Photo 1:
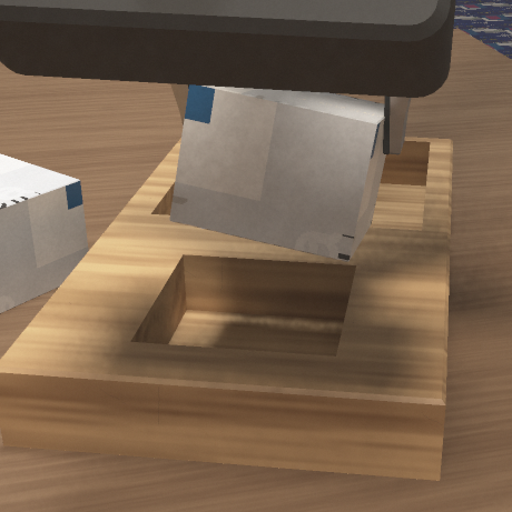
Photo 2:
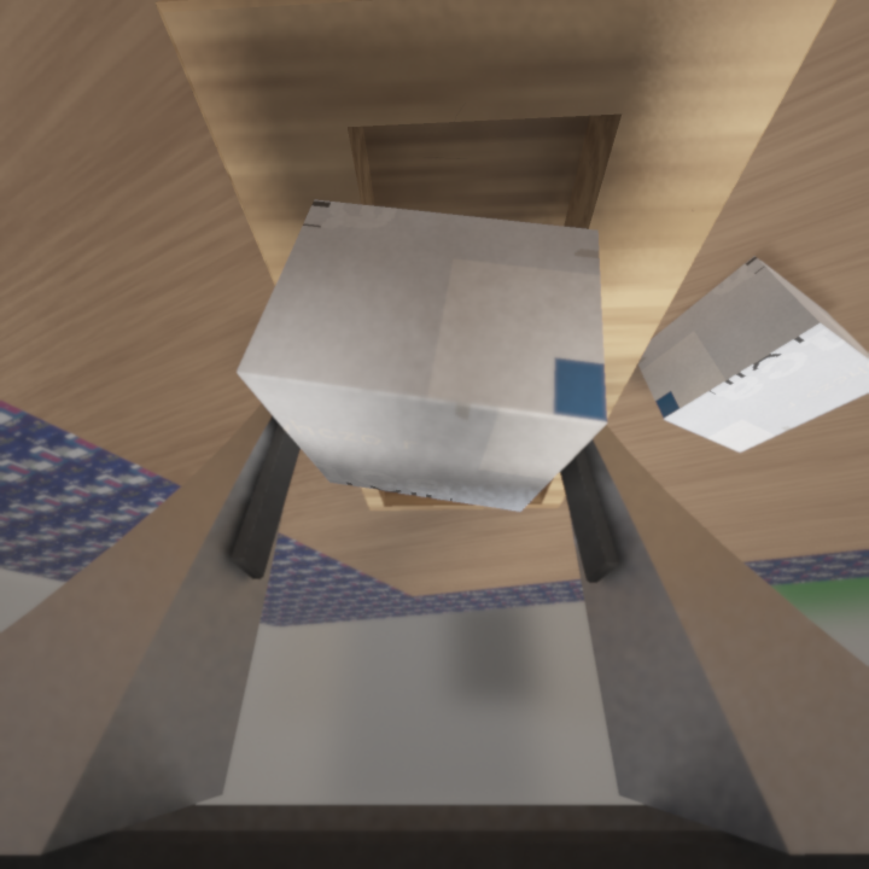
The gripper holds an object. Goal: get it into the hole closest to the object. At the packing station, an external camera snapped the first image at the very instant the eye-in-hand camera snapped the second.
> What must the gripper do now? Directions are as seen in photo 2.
Tilt the object's back end 10° right and 10° to the near side, pivoting on its leading end. Roll it 3° counterclockwise, as seen from its back end. Move the object 6.2 mm right. Then slide it straight in.
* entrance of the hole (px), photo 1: (252, 300)
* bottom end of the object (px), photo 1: (278, 223)
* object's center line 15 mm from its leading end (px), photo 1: (290, 157)
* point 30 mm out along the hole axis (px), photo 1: (248, 178)
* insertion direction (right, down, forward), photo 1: [-0.02, 0.88, 0.47]
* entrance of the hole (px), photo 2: (475, 255)
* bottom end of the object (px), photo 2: (447, 314)
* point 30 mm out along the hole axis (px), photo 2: (487, 352)
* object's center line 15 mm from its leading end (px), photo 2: (435, 386)
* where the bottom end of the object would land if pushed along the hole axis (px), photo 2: (445, 256)
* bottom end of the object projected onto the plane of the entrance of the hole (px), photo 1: (279, 302)
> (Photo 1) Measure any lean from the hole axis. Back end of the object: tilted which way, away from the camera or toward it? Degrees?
Away from the camera, 9°
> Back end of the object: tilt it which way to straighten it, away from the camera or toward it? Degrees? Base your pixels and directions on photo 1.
Toward the camera, 9°
